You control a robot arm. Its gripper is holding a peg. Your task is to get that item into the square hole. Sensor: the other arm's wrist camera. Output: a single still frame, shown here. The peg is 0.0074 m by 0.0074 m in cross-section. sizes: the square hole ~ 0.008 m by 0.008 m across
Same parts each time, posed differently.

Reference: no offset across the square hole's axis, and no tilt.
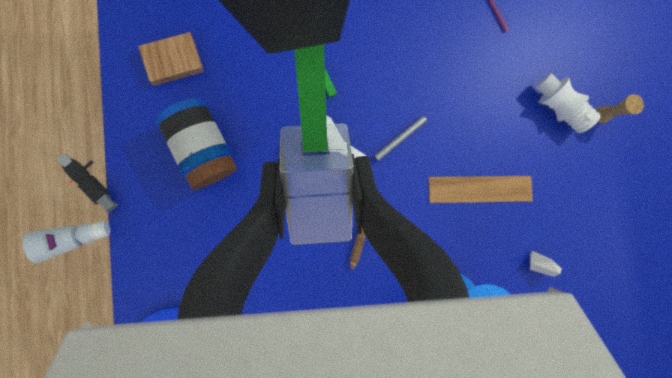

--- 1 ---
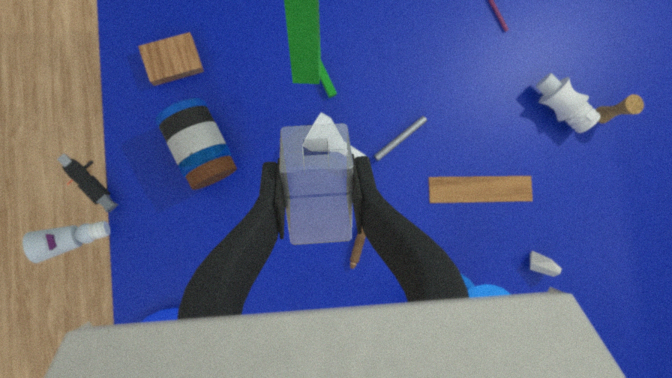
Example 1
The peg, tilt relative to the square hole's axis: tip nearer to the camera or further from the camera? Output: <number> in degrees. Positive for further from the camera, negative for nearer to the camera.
9

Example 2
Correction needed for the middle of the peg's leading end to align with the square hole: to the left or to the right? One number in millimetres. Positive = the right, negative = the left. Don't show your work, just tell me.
1.0

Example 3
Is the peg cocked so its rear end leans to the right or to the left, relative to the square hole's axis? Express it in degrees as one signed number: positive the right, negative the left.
0

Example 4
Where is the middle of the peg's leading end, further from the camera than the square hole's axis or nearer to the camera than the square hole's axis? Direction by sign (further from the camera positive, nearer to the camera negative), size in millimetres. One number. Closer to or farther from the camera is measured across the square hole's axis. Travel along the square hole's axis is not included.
4.7

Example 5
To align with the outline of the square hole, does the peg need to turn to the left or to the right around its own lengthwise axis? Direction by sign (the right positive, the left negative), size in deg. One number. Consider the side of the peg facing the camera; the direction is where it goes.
7
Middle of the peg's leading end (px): (307, 74)
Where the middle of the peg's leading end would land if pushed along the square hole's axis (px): (311, 136)

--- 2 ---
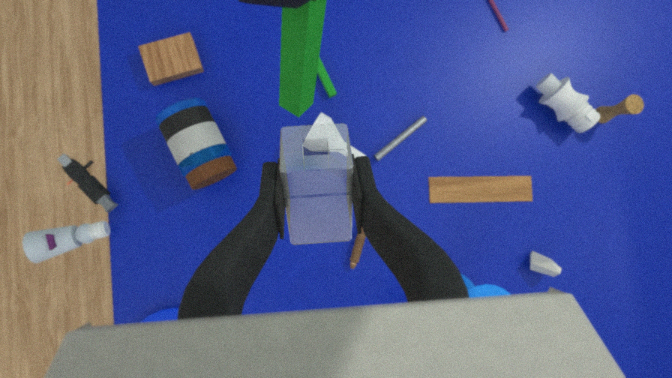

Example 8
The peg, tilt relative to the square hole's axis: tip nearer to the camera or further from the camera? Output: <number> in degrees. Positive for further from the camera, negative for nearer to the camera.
13

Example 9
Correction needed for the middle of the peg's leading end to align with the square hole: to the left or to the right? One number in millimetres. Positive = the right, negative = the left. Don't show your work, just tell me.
4.8

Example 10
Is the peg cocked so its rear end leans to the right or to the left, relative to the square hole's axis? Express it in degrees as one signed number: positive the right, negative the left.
7

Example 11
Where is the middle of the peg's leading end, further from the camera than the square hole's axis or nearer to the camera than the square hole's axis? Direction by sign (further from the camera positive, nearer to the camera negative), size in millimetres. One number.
6.3
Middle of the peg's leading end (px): (296, 104)
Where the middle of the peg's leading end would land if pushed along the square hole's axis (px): (299, 134)

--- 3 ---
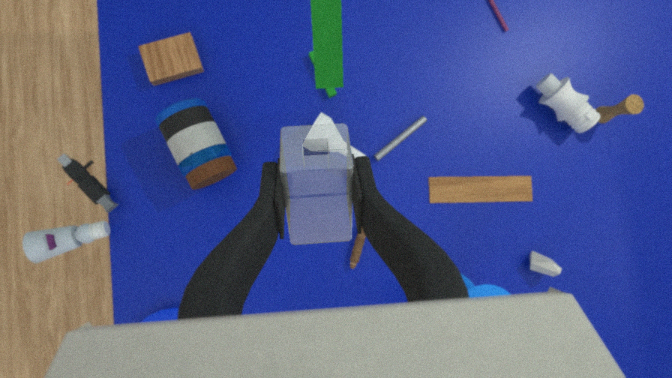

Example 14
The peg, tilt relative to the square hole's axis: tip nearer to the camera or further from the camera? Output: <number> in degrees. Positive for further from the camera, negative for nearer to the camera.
-13

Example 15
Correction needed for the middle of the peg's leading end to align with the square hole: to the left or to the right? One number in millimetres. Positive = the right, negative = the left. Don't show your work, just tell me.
-4.8

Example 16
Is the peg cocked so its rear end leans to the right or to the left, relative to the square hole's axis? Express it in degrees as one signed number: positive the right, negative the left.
0

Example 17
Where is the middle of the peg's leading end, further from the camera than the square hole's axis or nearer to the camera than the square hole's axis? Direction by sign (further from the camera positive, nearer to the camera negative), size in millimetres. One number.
0.2

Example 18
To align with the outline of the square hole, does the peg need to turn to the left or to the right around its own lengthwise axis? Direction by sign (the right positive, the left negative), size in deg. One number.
0
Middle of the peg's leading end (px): (328, 83)
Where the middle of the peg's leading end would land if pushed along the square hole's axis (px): (330, 144)

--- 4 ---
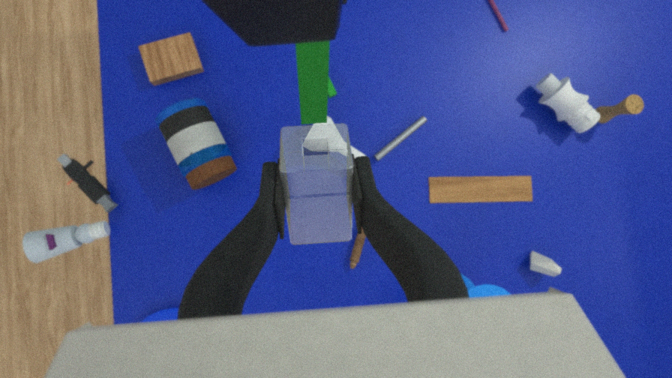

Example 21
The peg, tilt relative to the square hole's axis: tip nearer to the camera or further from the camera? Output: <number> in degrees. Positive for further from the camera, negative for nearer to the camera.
22

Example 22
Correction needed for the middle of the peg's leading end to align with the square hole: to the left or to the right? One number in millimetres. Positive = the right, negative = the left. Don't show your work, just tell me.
0.0

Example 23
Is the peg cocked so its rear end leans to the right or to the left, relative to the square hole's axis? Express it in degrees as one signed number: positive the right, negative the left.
1

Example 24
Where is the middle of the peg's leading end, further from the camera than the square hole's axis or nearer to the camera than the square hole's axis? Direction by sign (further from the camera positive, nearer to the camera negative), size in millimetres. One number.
0.0

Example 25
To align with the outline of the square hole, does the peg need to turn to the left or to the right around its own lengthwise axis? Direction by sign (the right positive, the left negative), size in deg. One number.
-1
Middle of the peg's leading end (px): (313, 112)
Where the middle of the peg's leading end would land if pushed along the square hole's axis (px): (315, 145)

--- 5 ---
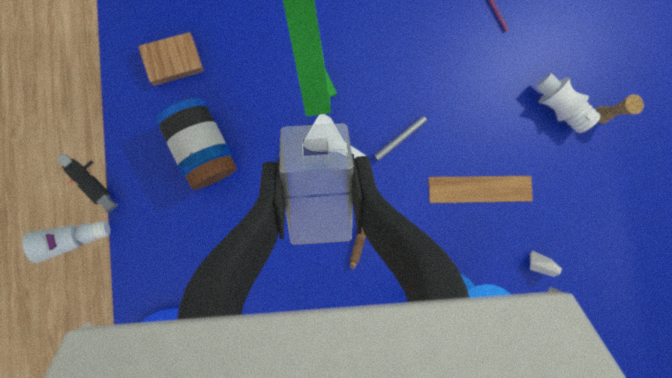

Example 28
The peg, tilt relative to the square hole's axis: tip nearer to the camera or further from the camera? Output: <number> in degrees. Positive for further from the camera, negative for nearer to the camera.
-6

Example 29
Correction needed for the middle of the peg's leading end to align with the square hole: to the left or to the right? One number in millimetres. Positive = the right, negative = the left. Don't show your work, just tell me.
-1.5

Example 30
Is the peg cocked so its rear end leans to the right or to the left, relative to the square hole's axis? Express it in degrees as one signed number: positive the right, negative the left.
-6

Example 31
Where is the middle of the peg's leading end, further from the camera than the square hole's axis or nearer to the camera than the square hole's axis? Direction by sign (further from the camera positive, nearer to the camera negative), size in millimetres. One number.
2.0

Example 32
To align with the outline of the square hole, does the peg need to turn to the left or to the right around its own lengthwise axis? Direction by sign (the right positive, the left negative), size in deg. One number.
0
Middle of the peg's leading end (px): (318, 108)
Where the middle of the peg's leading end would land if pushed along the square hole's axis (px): (319, 141)

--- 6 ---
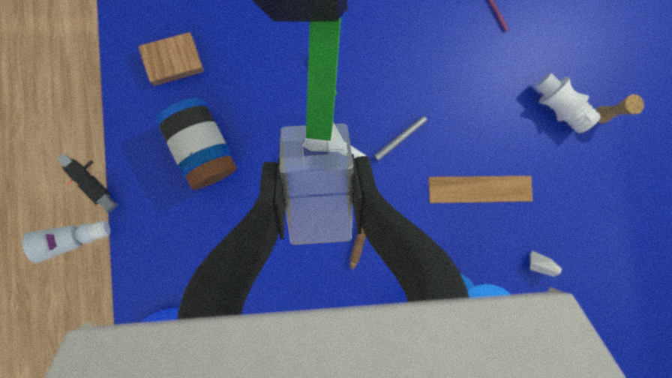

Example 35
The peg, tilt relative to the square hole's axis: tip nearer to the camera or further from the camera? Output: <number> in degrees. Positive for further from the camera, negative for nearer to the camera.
-9

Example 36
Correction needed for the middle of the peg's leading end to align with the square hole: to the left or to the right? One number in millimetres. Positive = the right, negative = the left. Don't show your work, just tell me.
-1.5

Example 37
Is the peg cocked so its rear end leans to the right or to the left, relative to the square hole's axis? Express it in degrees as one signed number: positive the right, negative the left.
5

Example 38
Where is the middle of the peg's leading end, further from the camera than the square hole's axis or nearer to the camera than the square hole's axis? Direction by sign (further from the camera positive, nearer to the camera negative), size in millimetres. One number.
-1.0

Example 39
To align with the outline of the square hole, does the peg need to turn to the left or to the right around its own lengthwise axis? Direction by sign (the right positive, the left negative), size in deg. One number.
9
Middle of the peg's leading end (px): (319, 133)
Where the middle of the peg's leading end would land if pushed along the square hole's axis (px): (320, 147)

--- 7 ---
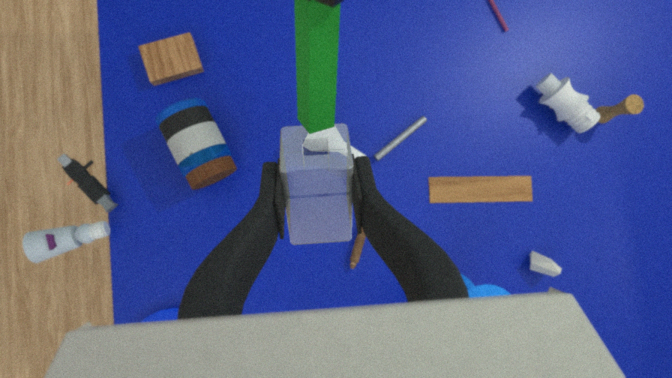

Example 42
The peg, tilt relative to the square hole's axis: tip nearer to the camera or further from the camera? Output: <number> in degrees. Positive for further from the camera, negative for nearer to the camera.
0

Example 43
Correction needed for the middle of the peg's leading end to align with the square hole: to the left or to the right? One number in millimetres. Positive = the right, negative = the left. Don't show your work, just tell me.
-0.6

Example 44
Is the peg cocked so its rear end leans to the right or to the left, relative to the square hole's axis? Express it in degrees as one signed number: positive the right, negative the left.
3

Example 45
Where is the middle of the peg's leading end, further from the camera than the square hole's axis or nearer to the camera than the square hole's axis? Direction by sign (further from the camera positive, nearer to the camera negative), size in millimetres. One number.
-9.8

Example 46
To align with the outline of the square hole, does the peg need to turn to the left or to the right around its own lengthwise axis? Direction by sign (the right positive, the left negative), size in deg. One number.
-24
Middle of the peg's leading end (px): (315, 122)
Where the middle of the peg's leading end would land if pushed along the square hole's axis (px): (318, 167)
